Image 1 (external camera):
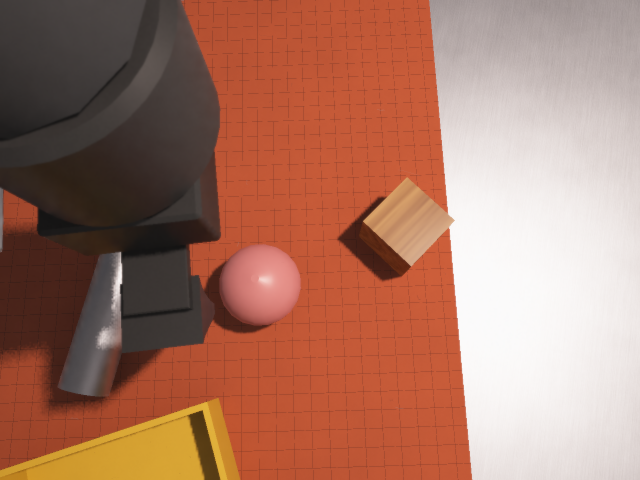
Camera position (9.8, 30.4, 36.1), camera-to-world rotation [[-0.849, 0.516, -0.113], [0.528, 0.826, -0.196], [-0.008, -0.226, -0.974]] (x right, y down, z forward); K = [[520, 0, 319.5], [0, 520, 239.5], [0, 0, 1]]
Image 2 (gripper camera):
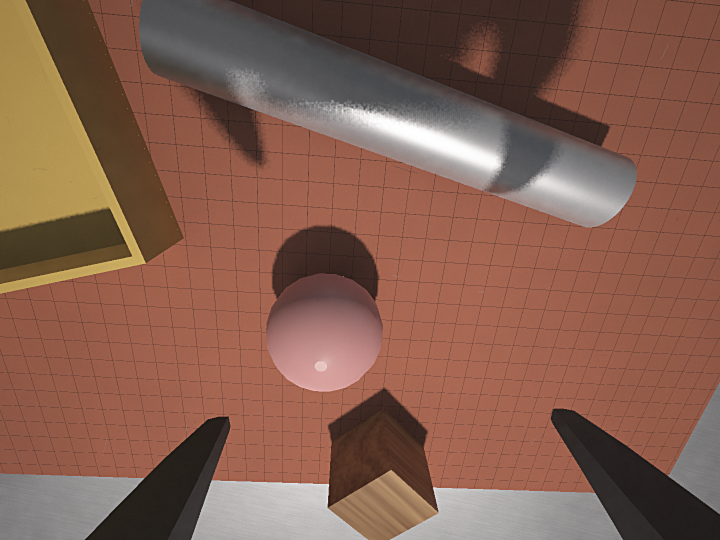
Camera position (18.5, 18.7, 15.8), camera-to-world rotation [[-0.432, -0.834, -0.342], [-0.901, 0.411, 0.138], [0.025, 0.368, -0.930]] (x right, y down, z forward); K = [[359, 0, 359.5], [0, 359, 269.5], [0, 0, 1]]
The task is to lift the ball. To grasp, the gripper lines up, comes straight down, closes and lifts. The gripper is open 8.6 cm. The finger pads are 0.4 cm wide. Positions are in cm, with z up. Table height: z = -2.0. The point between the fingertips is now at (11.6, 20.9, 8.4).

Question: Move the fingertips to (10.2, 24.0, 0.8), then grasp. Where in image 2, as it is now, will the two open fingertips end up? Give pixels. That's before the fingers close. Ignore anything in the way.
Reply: (239, 344) and (416, 341)

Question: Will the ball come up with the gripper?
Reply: Yes.

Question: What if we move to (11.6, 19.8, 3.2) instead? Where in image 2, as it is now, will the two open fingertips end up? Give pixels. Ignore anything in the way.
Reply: (294, 311) and (511, 307)

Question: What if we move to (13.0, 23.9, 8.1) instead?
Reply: (107, 417) and (425, 409)
